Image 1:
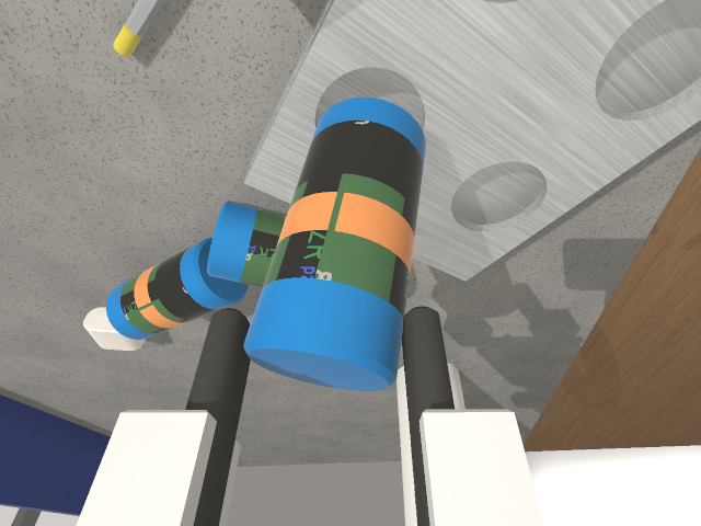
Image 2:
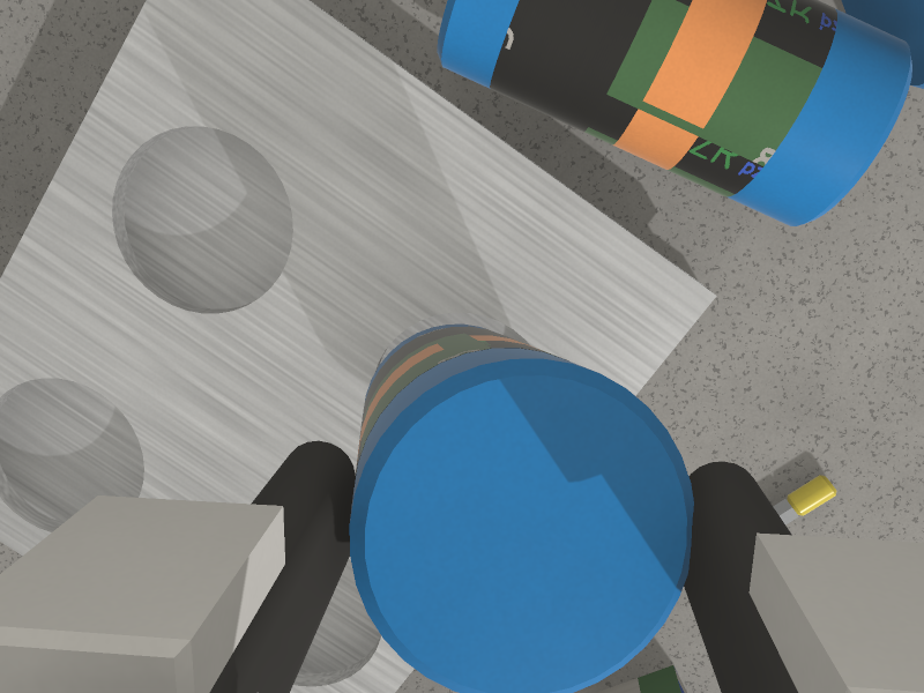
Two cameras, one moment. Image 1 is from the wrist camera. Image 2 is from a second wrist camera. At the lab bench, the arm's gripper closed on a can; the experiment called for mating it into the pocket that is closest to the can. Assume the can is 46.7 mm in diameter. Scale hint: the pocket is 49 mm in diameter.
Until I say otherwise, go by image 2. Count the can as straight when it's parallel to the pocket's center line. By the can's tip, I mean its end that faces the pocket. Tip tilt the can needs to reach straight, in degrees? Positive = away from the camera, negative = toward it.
-12°
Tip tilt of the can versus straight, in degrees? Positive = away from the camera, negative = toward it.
+12°
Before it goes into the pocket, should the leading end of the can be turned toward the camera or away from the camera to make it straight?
toward
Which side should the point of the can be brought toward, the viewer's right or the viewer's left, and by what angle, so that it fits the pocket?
The viewer's right, 8°
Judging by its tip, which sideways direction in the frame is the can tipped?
Left
